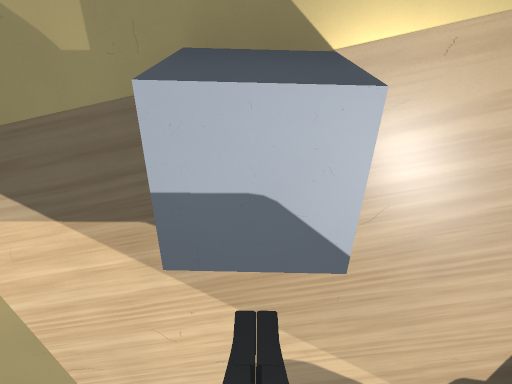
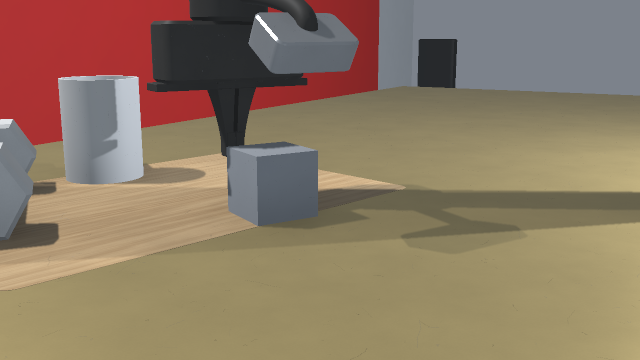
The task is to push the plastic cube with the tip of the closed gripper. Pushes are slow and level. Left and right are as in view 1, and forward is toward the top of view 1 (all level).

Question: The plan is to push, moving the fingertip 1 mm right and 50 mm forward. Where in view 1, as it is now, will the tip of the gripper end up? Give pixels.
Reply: [258, 209]

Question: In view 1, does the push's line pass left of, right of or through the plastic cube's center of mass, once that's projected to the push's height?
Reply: Through it

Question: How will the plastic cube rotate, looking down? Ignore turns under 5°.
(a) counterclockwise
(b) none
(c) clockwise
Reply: b

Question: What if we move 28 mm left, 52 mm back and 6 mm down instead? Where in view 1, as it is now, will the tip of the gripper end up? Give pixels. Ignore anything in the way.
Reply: [196, 383]

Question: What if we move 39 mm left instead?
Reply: [151, 321]

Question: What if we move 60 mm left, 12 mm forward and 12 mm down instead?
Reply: [100, 275]

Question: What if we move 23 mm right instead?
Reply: [318, 322]
